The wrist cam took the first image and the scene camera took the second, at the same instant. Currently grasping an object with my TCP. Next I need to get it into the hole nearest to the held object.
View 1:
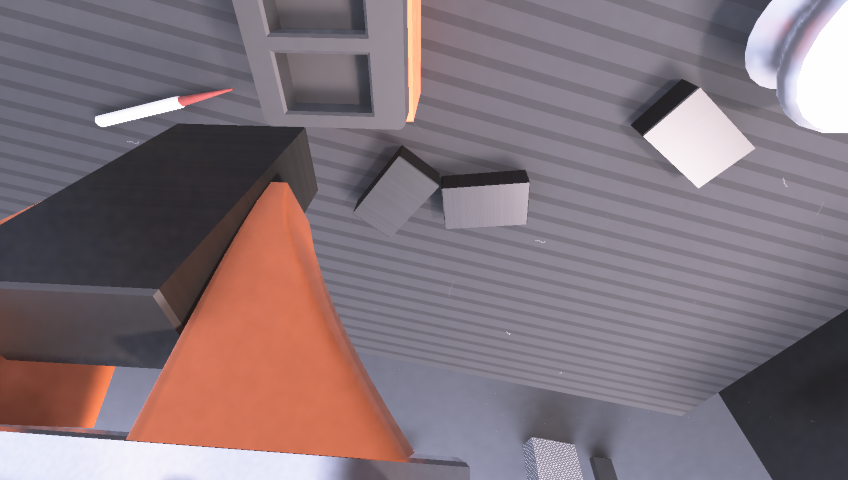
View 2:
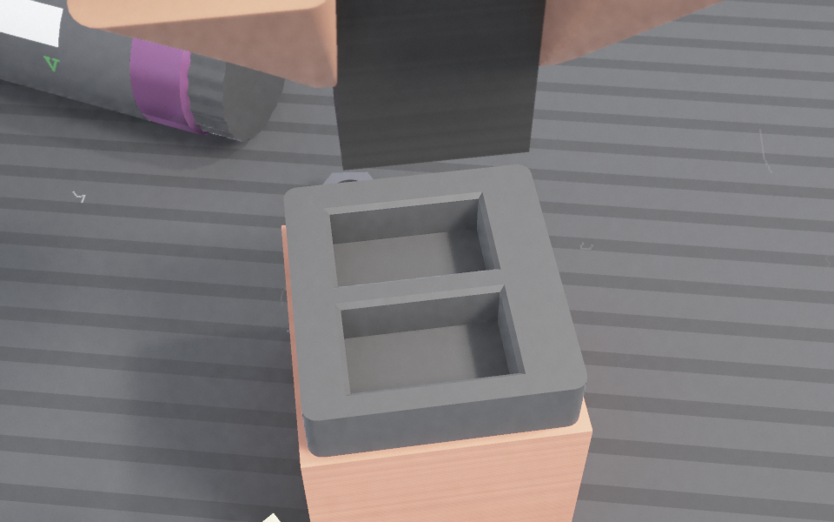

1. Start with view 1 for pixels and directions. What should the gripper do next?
It's lined up and straight, so push it straight in.
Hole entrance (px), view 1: (324,84)
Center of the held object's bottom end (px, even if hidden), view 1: (252,157)
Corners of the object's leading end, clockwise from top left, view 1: (182,125), (304,128), (316,187), (207,183)
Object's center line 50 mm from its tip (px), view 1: (101,303)
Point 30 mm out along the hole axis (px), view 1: (298,108)
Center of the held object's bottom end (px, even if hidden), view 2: (429,128)
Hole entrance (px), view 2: (427,338)
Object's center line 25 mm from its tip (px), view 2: (430,12)
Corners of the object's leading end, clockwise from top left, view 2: (337,104), (506,88), (524,152), (346,170)
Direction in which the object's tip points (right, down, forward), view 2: [0.00, 0.63, 0.78]
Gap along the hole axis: 65 mm
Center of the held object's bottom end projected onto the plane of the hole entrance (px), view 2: (428,342)
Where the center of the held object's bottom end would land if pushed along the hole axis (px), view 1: (324,88)
